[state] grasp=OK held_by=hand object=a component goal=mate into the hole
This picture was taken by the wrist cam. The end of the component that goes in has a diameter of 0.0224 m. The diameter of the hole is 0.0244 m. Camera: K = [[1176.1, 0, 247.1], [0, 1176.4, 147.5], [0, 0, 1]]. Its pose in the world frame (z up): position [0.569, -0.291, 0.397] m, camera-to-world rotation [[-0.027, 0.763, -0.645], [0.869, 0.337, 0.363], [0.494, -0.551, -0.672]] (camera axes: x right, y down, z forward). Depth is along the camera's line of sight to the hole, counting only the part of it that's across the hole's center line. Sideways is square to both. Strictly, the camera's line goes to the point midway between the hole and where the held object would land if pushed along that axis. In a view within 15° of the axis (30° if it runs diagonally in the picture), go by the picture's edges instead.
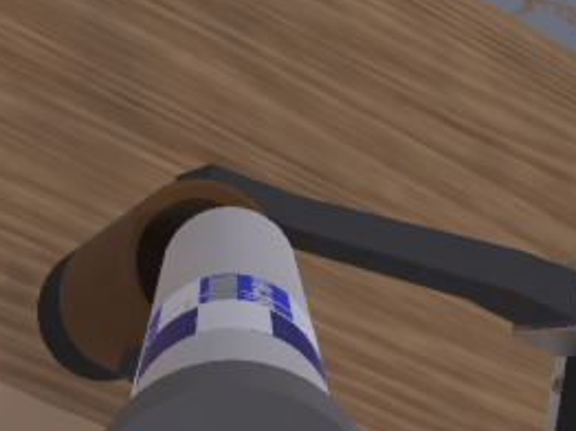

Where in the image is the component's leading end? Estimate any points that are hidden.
(229, 271)
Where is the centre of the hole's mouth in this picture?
(204, 262)
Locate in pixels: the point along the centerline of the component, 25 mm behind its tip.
(229, 311)
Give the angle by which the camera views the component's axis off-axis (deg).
13°
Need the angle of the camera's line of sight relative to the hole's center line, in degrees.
23°
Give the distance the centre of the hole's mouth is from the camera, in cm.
21.0 cm
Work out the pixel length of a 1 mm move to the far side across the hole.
5.2
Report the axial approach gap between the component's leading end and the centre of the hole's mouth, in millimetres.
10.9 mm
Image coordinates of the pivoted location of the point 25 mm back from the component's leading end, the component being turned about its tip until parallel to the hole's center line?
(291, 243)
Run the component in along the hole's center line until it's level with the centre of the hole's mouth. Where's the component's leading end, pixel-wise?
(206, 281)
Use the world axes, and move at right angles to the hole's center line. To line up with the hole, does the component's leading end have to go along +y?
no
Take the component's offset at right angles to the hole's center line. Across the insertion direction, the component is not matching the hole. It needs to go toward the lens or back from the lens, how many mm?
Back from the lens, 1.3 mm.
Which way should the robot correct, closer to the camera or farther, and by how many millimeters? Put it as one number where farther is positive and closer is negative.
+1.3 mm
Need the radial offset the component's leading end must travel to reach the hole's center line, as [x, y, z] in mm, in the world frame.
[-3.1, -1.1, 1.1]
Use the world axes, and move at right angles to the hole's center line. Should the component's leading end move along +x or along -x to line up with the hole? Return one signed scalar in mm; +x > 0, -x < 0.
-3.1
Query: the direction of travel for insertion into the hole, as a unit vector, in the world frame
[-0.36, 0.08, -0.93]
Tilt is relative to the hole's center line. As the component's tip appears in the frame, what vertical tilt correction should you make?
Tip tilted down
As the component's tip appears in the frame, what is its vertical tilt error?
Tip tilted up
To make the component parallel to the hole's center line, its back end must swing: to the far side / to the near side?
far side
